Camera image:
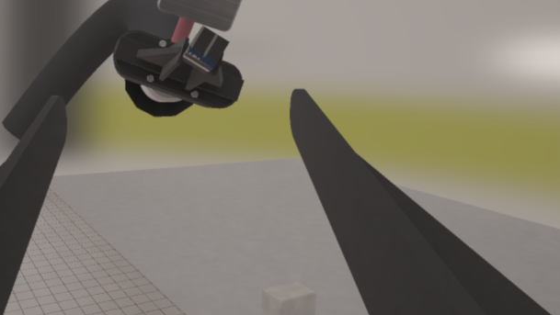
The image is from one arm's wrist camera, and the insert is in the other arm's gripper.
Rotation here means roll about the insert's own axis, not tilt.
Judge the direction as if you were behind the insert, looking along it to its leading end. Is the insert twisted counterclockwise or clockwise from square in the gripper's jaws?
Counterclockwise

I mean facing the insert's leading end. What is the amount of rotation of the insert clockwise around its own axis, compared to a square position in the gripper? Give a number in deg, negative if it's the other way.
11.9

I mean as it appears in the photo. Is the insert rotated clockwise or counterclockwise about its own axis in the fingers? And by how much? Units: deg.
11.9° clockwise

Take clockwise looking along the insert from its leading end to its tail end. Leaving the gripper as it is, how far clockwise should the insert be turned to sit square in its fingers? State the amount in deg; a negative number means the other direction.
-11.9
